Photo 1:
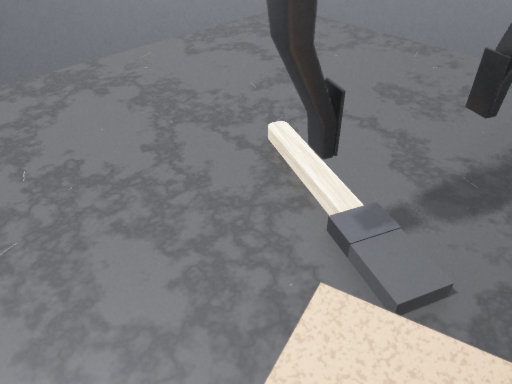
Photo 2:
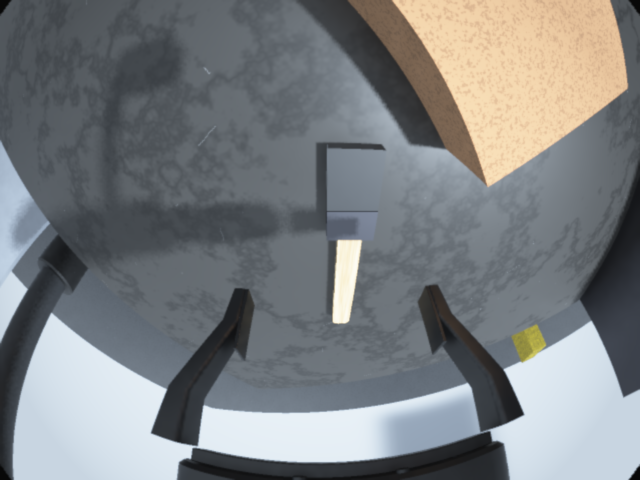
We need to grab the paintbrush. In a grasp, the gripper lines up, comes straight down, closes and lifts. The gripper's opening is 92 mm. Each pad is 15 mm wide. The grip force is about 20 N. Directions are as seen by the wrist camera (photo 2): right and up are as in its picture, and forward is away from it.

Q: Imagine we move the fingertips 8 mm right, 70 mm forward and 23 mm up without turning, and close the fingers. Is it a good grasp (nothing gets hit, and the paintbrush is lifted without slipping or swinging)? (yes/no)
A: yes

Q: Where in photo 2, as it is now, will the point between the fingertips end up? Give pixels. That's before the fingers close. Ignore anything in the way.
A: (342, 249)

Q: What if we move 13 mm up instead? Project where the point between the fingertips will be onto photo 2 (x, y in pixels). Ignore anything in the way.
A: (339, 273)

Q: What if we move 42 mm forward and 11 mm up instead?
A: (334, 267)

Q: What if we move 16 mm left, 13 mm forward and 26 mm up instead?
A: (308, 246)

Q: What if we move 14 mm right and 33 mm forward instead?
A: (355, 285)

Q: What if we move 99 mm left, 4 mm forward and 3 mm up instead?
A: (174, 284)

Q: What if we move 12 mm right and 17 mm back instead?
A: (367, 305)

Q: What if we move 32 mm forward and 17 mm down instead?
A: (335, 310)

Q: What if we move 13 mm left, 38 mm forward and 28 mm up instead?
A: (315, 242)
